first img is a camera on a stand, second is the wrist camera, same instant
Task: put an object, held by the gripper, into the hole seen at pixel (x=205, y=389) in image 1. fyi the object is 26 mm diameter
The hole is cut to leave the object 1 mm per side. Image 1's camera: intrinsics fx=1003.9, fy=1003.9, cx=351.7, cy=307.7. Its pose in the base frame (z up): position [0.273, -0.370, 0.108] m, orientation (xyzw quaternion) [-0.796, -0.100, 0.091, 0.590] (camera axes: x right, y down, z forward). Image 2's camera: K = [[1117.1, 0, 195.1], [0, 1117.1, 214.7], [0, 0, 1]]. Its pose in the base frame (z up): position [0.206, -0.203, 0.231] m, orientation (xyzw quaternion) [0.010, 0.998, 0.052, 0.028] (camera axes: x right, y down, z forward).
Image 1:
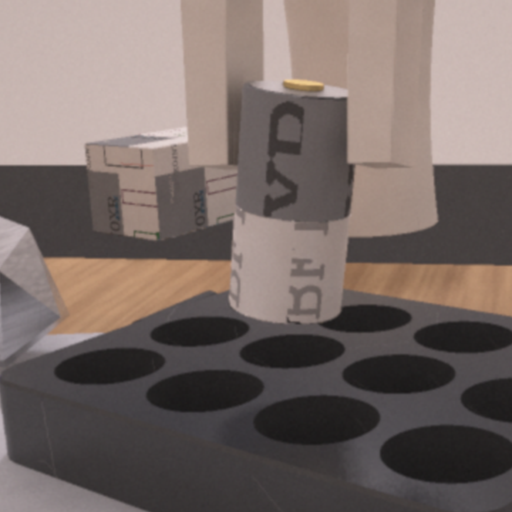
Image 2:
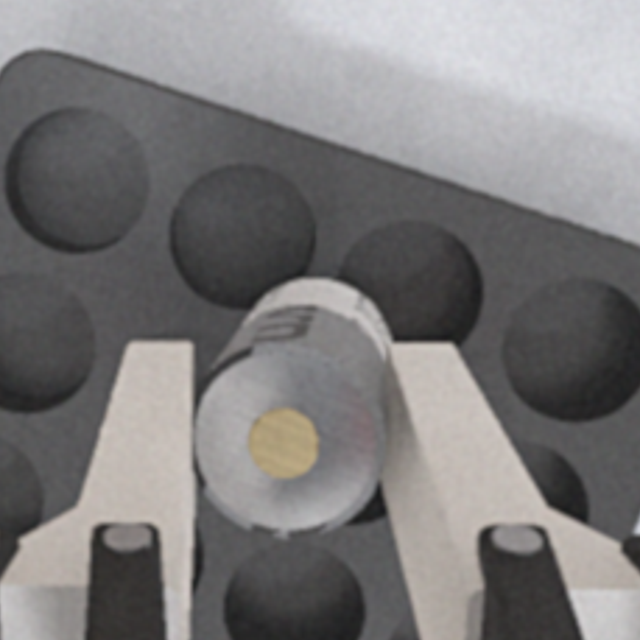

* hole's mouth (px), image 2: (409, 293)
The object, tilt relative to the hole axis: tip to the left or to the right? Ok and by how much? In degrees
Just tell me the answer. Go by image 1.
left, 7°
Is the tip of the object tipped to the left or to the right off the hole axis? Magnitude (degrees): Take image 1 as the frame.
left, 7°
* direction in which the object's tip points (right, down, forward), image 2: [0.19, -0.11, 0.98]
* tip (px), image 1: (284, 305)
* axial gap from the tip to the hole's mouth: 19.8 mm
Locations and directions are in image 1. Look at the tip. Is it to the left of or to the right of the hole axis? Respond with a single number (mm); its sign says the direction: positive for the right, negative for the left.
19.7
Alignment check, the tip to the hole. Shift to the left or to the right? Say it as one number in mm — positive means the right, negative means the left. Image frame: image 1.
-19.7
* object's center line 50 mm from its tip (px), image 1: (303, 88)
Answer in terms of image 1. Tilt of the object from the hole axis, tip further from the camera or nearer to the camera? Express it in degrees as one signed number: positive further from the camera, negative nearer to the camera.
3
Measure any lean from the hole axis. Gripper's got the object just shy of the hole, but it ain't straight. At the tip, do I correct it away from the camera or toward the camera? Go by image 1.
Toward
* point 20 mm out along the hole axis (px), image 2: (424, 314)
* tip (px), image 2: (315, 353)
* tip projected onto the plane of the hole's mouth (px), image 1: (288, 385)
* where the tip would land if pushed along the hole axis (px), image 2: (310, 329)
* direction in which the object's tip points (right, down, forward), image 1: [-0.10, 0.94, 0.32]
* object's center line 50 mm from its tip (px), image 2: (283, 441)
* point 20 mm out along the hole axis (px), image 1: (199, 309)
